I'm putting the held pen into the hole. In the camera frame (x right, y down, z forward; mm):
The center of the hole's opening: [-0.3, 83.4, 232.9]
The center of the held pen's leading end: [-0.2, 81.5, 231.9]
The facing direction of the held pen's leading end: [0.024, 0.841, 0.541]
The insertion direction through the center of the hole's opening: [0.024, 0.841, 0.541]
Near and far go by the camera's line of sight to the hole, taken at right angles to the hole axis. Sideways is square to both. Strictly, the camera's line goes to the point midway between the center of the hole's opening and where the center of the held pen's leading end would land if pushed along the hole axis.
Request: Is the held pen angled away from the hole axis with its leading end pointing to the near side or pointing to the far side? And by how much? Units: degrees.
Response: 0°

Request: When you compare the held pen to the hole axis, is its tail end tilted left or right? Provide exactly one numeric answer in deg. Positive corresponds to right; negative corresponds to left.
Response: 0

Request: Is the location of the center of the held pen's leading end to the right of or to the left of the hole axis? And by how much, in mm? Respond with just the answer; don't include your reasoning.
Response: Right, 0.2 mm
